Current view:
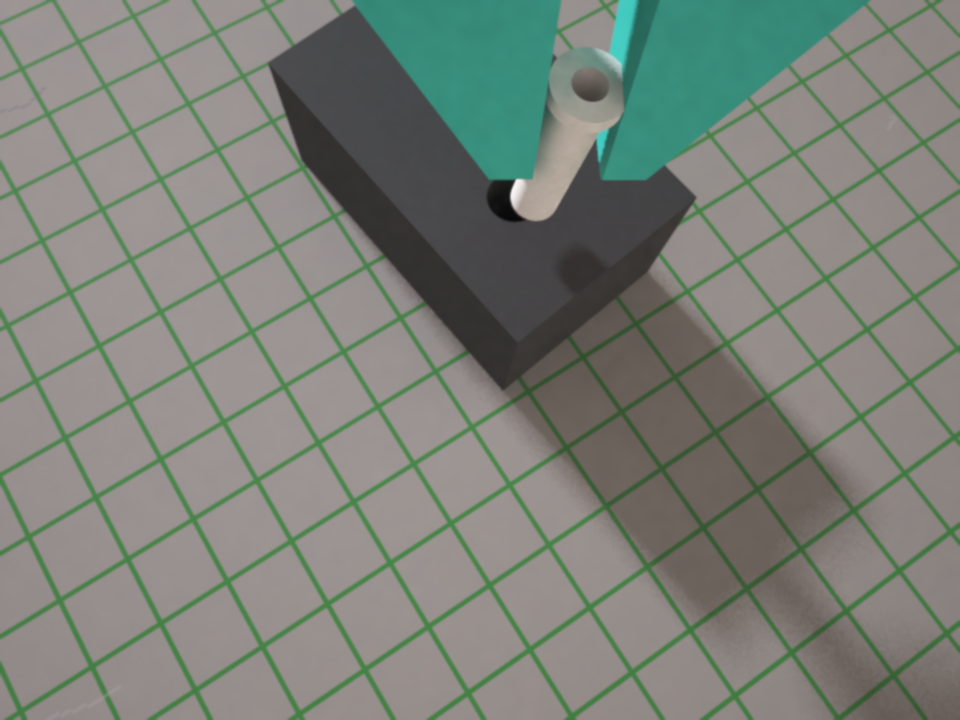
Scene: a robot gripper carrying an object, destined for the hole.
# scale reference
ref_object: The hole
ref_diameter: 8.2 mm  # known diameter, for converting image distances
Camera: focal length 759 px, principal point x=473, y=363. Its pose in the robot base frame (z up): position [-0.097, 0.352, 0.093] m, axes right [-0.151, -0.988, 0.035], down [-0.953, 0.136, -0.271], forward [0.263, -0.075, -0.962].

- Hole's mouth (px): x=513, y=197
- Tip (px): x=534, y=198
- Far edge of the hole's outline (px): x=518, y=173
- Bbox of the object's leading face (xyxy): [511, 176, 557, 220]
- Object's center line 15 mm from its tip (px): x=560, y=144
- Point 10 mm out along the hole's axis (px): x=520, y=162
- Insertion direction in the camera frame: [-0.04, 0.27, 0.96]
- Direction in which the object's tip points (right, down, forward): [-0.14, 0.23, 0.96]
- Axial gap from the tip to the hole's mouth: 5.4 mm
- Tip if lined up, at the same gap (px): x=517, y=178
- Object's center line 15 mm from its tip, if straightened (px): x=548, y=139
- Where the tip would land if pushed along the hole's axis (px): x=530, y=216
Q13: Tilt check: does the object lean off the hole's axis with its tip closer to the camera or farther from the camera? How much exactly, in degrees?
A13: 1° farther
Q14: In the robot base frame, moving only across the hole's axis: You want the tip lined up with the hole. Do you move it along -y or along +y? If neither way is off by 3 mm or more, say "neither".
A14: neither
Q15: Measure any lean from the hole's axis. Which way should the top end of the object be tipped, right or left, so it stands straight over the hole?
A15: It should be tipped left.
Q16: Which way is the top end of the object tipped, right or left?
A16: It's tipped right.
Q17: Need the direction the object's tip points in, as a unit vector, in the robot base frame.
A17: [0.05, 0.10, -0.99]
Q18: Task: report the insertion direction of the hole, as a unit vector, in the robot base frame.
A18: [0.00, 0.00, -1.00]
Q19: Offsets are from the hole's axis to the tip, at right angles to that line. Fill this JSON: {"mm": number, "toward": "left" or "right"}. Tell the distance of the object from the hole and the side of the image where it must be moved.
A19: {"mm": 2.9, "toward": "left"}
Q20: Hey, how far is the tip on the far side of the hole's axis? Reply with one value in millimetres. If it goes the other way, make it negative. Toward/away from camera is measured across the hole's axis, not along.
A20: -2.5
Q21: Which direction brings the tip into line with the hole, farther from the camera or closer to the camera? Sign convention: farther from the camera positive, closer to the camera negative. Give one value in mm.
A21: 2.5
